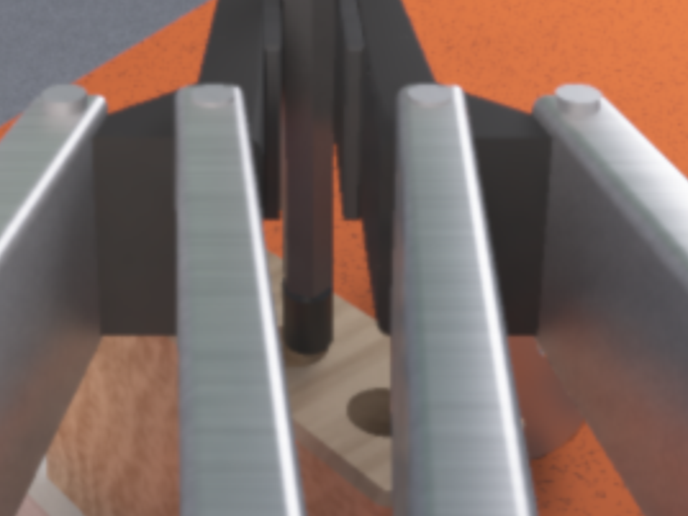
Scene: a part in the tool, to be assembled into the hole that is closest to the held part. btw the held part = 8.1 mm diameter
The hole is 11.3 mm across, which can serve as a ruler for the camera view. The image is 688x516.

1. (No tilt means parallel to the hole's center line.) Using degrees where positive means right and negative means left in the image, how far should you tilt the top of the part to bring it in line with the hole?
2.0°
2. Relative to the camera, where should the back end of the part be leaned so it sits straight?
Away from the camera
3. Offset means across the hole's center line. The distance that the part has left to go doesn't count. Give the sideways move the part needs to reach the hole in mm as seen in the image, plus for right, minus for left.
-2.4 mm
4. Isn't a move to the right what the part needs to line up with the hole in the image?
No
